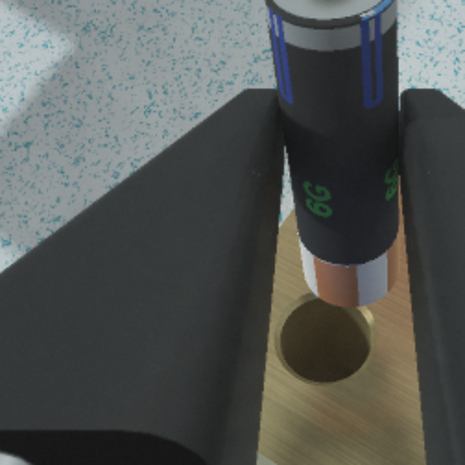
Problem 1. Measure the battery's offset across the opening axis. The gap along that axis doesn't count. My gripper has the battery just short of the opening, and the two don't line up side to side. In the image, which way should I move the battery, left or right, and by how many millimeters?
Left, 4 mm
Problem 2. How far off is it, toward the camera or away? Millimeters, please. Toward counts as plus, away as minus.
-1 mm
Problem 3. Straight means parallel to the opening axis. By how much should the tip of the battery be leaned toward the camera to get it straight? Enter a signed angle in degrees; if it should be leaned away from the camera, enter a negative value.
-5°
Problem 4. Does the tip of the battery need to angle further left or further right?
Further left
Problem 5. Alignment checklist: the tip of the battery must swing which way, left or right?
left
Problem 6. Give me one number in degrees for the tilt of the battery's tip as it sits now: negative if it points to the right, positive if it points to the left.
-2°
